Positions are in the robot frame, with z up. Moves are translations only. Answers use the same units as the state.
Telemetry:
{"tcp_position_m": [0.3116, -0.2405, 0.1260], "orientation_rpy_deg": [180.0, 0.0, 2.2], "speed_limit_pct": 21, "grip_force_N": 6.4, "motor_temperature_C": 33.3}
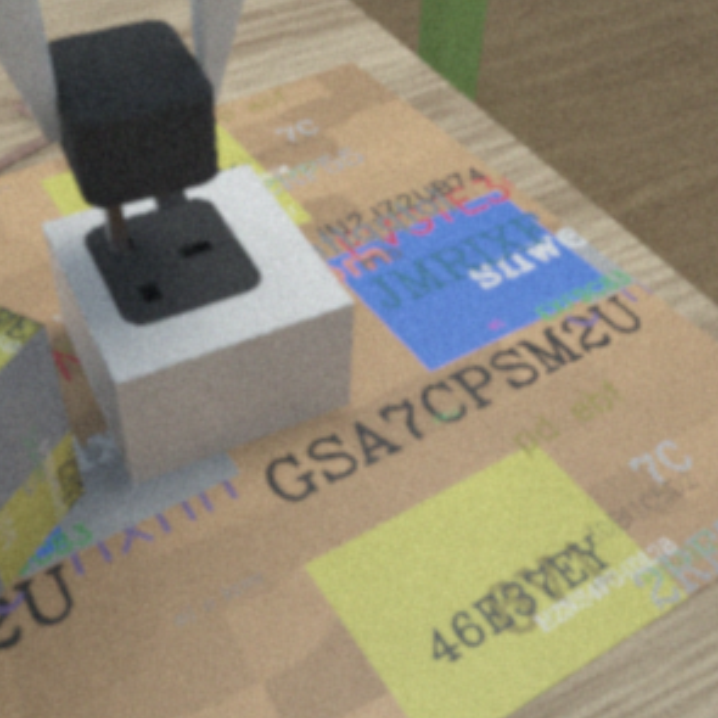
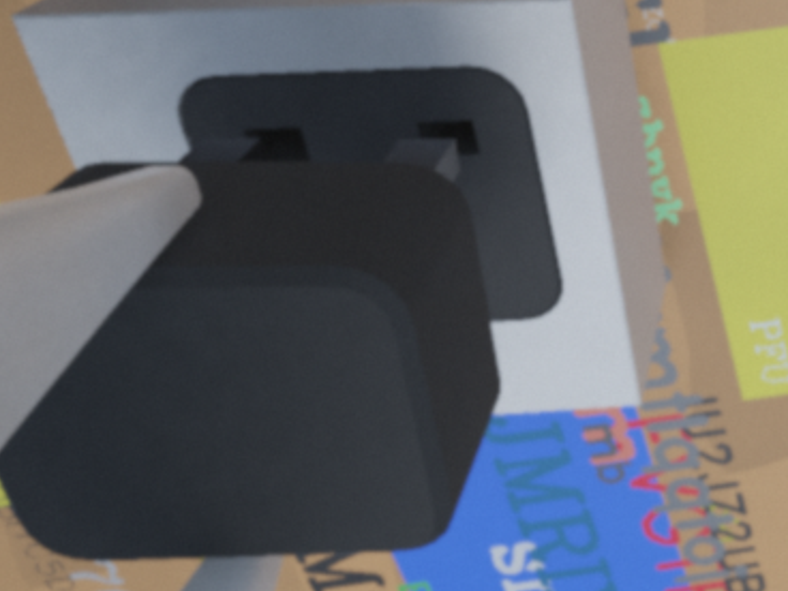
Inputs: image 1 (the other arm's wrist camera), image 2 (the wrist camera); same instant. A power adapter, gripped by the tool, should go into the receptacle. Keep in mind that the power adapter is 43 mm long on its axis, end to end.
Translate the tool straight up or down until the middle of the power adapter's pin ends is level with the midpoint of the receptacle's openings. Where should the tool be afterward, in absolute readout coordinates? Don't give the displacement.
[0.3116, -0.2405, 0.1102]

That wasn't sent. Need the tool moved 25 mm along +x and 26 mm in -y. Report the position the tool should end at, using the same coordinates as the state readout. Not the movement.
[0.3366, -0.2665, 0.1260]
